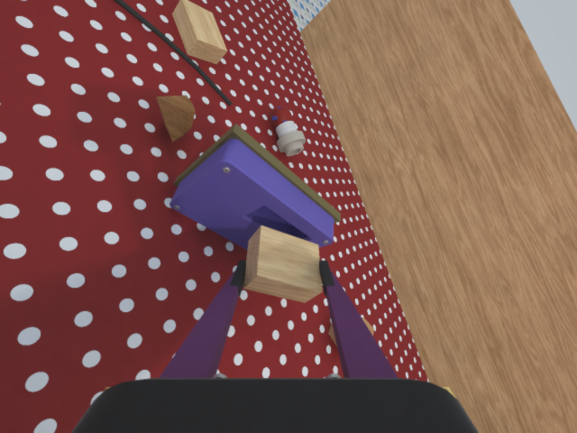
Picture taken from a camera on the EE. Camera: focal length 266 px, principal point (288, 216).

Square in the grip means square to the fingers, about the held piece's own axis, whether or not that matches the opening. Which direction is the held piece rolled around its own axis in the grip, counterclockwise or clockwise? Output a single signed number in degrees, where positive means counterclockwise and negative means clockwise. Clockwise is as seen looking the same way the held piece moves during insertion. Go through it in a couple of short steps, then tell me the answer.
Across its leading end, its midline runs from (254, 232) to (310, 250)
Square in the fingers, that would run from (251, 242) to (315, 242)
So it's rolled about 30° clockwise
=> -30
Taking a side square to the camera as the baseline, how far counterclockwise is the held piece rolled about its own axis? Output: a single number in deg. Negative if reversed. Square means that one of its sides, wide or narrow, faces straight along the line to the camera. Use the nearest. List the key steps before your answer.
Across its leading end, its midline runs from (254, 232) to (310, 250)
Square to the camera, that would run from (251, 241) to (315, 242)
So it's rolled about 29° clockwise
=> -29
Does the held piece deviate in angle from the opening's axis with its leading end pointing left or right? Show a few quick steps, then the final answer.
Leading end at (283, 242)
30 mm back along its center line: (283, 280)
If it were straight, that would be at (277, 281)
The difference has a component of 5.7 px right
At about 1.54 px/mm, that's 5.7 / 1.54 = 3.7 mm
Its tail end leans asin(3.7 / 30) = 7° that way, so its leading end points left
=> Left
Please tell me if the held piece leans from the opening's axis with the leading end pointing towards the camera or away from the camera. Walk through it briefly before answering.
If it were straight, the held piece would be seen about 60° from end-on
It's seen about 56° from end-on
Its tail end leans 60 - 56 = 4° towards the camera, so its leading end points away from the camera
=> Away
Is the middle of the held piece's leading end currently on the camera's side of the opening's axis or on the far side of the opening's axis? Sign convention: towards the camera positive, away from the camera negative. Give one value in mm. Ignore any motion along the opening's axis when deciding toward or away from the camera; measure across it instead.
1.9
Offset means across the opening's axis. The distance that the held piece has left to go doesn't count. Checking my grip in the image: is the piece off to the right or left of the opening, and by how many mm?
Right, 6.0 mm
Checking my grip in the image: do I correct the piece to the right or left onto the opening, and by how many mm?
Left, 6.0 mm
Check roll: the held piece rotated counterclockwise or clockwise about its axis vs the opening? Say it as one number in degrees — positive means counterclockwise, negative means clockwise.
16
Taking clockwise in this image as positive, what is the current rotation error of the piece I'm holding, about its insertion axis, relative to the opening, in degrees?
-16°
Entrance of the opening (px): (277, 228)
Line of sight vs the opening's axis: 58 degrees
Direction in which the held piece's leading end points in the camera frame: [0.00, -0.77, 0.64]
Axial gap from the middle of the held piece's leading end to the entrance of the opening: 11.8 mm
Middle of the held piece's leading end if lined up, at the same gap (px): (275, 242)
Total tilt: 9 degrees
